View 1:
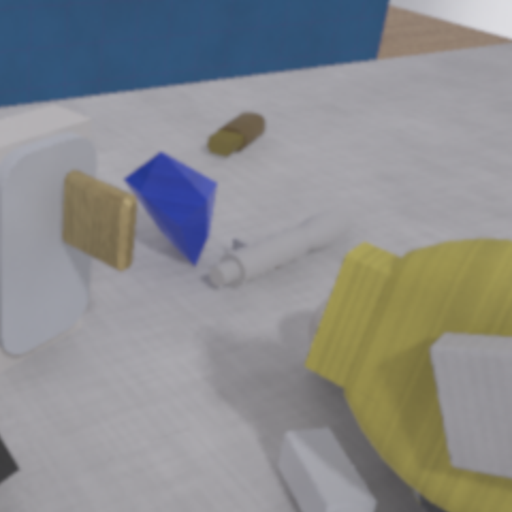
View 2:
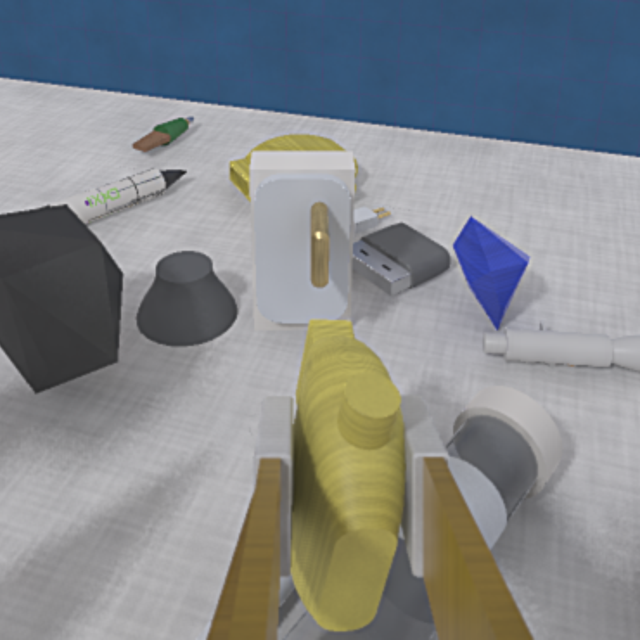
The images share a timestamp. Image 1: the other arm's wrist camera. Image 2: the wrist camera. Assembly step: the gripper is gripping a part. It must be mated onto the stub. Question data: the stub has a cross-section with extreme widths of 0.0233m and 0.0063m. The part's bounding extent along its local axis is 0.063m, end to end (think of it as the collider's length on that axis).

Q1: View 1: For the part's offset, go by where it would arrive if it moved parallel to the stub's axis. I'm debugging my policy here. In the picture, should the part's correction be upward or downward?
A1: Downward
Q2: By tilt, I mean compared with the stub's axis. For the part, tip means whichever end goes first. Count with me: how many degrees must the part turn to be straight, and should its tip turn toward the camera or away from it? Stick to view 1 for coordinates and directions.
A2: 7 degrees, away from the camera.
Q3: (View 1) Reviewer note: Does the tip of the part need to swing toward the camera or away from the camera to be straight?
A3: The tip needs to swing 7° away from the camera.
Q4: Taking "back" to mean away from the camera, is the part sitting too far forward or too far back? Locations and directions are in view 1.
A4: too far forward
